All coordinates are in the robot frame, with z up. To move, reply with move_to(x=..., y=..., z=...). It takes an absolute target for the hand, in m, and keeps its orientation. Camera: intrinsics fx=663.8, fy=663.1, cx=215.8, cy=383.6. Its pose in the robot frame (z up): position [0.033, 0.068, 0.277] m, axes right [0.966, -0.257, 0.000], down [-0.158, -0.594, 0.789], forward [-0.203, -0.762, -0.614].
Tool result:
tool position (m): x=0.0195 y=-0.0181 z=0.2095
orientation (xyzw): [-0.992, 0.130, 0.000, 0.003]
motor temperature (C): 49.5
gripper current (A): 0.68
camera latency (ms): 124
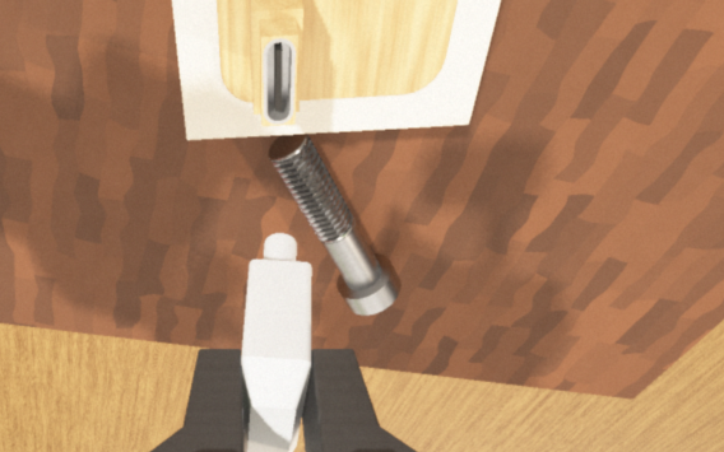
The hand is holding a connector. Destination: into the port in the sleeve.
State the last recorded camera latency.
124 ms
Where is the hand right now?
x=0.0195 y=-0.0181 z=0.2095
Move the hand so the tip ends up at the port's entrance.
move_to(x=0.0237, y=-0.0214, z=0.1322)
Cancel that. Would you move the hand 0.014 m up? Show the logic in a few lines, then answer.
Now at x=0.0195 y=-0.0181 z=0.2095
Move by x=0.0000 y=0.0000 z=0.0140
x: 0.0195 + 0.0000 = 0.0195
y: -0.0181 + 0.0000 = -0.0181
z: 0.2095 + 0.0140 = 0.2235
Answer: move_to(x=0.0195, y=-0.0181, z=0.2235)
